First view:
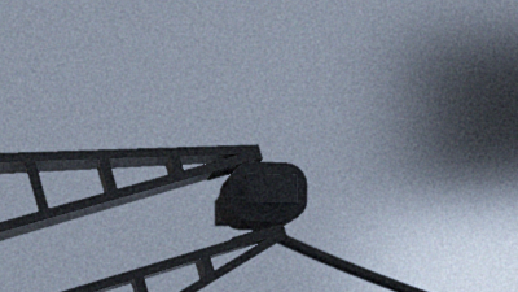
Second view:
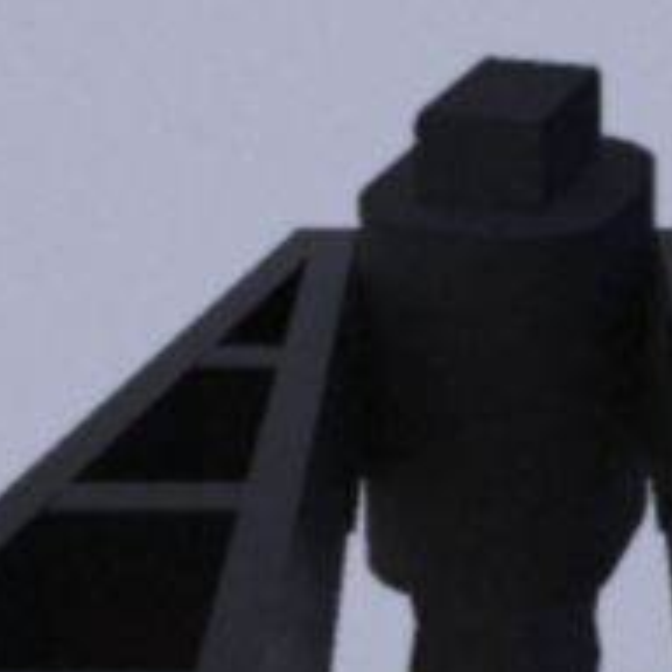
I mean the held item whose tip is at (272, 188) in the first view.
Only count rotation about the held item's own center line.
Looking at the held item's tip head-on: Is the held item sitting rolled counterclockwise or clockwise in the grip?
Clockwise
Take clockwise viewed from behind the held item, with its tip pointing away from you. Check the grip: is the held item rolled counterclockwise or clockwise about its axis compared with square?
Counterclockwise
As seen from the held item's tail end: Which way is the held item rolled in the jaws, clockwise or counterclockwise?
Counterclockwise
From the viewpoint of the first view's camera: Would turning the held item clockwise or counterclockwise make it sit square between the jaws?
Counterclockwise
